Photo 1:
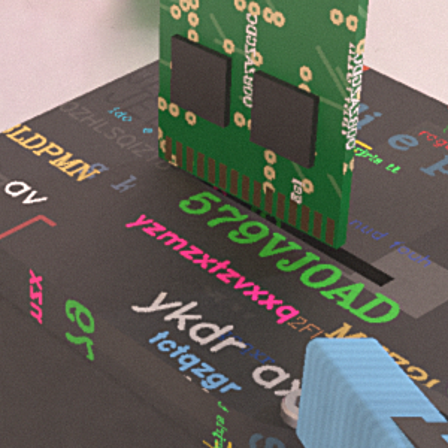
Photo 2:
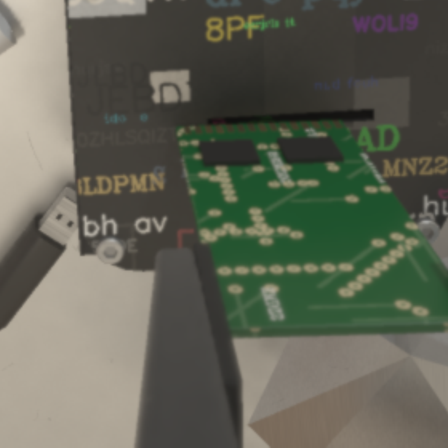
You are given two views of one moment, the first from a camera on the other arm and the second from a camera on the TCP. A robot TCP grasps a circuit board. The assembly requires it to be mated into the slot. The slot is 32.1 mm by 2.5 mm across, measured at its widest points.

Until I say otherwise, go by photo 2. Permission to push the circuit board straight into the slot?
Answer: No. Swing the circuit board's back end 3° right, pivoting on its tip. Move the circuit board 6 mm right and 1 mm up in the image. Then guide it straight in.

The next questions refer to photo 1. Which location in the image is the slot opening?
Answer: [288, 224]

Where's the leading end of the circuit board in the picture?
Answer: [247, 199]

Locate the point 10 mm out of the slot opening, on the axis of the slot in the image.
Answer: [296, 157]

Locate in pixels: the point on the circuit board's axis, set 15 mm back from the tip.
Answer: [252, 95]

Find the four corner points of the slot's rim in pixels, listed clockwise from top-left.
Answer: [191, 176], [205, 168], [395, 278], [380, 287]

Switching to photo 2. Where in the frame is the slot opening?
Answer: [290, 119]

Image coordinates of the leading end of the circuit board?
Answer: [258, 127]

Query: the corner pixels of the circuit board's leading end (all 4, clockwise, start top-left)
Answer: [176, 126], [340, 119], [340, 127], [176, 134]

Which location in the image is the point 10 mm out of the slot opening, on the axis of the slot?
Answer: [304, 139]

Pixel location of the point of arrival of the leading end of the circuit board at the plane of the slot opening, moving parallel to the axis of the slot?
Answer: [257, 125]

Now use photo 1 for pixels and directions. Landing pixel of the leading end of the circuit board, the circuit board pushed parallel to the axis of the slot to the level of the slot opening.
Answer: [246, 205]

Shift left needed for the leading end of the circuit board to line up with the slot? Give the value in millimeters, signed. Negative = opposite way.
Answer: -5

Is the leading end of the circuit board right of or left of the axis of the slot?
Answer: Left
